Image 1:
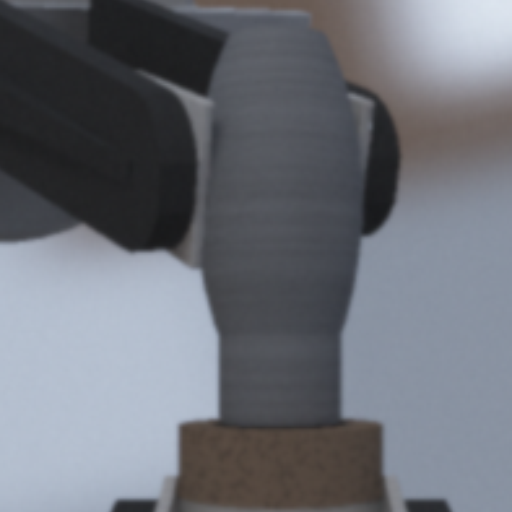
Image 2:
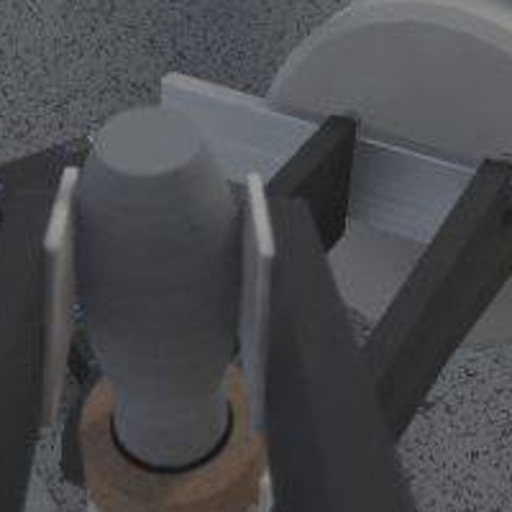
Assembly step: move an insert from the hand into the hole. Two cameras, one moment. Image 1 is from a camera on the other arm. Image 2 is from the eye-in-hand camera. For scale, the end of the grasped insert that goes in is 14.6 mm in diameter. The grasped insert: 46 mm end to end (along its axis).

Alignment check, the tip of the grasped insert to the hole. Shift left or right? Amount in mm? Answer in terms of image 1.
0.0 mm
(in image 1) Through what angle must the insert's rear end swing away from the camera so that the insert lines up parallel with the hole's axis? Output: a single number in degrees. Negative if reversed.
0
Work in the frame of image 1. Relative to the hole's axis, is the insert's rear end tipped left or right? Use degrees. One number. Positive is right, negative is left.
0
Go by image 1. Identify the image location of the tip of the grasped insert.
[280, 422]
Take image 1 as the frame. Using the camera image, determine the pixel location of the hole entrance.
[280, 423]
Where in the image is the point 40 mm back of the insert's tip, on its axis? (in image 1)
[277, 86]
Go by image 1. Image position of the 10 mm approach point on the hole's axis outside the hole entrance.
[280, 338]
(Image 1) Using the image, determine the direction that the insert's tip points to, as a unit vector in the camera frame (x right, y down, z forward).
[0.01, 1.00, -0.09]
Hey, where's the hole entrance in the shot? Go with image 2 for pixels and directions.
[171, 420]
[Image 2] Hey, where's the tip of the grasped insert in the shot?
[171, 419]
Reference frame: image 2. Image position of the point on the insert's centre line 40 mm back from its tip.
[151, 180]
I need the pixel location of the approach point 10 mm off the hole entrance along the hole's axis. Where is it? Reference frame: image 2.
[167, 366]
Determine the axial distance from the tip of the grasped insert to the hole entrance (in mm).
0.2 mm
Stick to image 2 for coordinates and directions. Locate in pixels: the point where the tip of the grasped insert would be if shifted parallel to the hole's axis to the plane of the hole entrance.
[171, 420]
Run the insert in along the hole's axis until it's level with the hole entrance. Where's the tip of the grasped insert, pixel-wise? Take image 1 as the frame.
[280, 423]
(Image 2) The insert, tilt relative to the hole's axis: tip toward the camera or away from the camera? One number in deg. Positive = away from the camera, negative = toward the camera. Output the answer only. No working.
0
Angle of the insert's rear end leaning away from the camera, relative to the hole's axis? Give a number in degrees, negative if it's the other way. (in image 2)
0
